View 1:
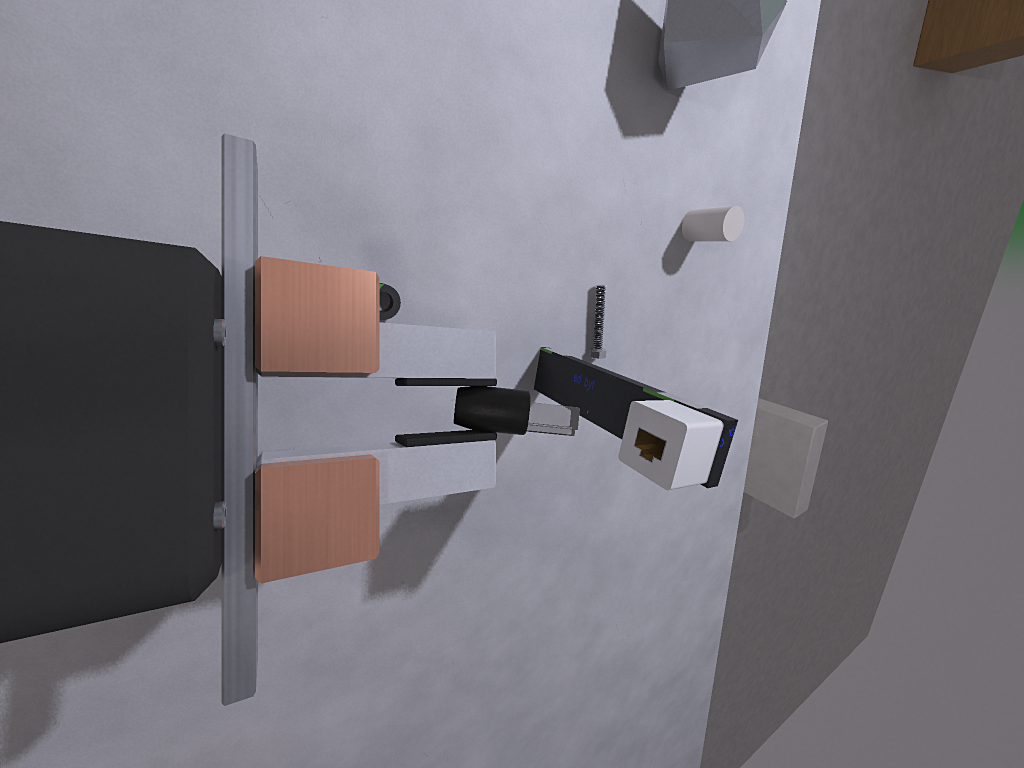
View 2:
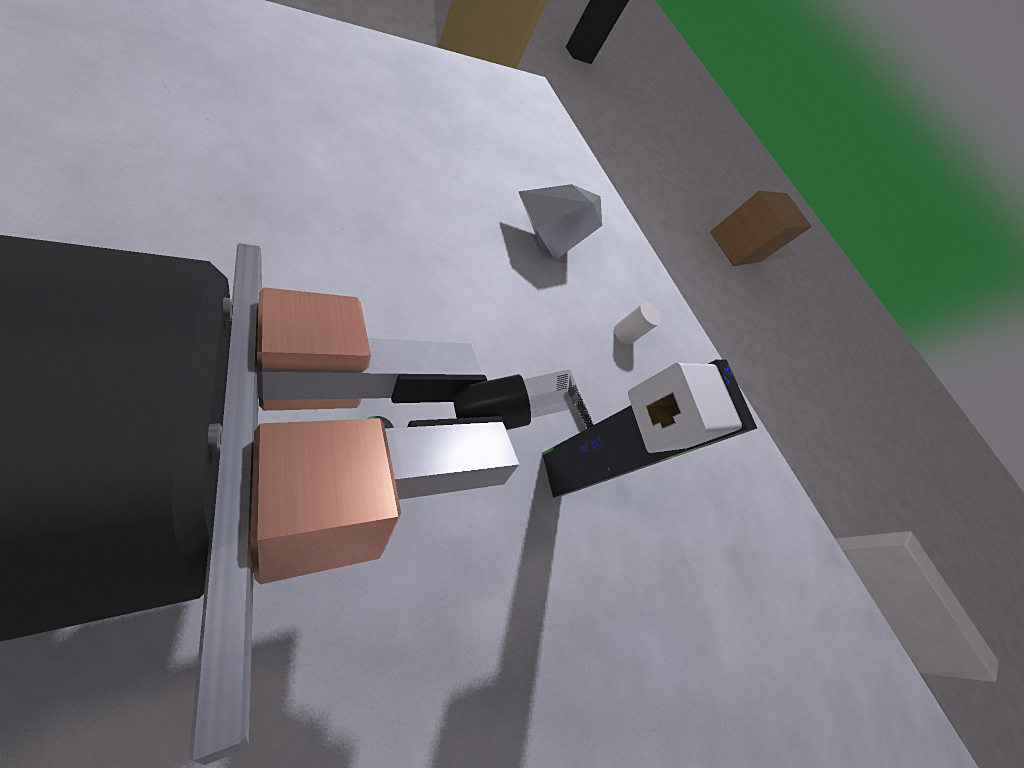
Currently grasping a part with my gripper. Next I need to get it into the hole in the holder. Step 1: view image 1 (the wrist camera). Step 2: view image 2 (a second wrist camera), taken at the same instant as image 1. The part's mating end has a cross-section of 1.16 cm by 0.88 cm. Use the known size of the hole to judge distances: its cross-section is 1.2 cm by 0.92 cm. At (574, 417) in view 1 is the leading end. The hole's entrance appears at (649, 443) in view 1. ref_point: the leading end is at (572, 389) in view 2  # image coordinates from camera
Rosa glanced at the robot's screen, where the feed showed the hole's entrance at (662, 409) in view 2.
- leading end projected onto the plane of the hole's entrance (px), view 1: (647, 413)
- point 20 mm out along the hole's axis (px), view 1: (606, 448)
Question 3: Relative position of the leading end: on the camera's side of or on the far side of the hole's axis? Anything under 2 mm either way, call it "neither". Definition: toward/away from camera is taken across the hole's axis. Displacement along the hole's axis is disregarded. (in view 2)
far side
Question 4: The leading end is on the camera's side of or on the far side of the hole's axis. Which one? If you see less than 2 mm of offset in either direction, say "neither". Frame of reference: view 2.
far side
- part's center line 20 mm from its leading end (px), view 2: (509, 402)
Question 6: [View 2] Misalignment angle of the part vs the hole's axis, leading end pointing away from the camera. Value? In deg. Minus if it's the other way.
-24.6
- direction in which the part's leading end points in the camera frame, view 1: [0.99, 0.11, 0.07]
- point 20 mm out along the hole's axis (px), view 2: (619, 411)
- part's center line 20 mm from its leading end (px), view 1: (510, 411)
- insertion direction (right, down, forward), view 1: [0.86, 0.00, 0.50]
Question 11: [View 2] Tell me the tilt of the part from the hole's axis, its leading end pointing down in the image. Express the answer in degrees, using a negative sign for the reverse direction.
-10.7
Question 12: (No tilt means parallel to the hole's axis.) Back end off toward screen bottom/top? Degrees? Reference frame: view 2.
Toward screen bottom, 10.7°
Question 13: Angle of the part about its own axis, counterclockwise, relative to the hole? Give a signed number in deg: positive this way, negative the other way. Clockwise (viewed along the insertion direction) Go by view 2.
16.9
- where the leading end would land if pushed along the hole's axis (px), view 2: (645, 388)
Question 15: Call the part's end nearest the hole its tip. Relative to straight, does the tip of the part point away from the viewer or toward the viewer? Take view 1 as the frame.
toward
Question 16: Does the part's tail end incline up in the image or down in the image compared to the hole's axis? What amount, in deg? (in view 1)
9.9° up
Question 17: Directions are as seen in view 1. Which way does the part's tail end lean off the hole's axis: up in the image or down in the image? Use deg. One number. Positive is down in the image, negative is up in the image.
-9.9
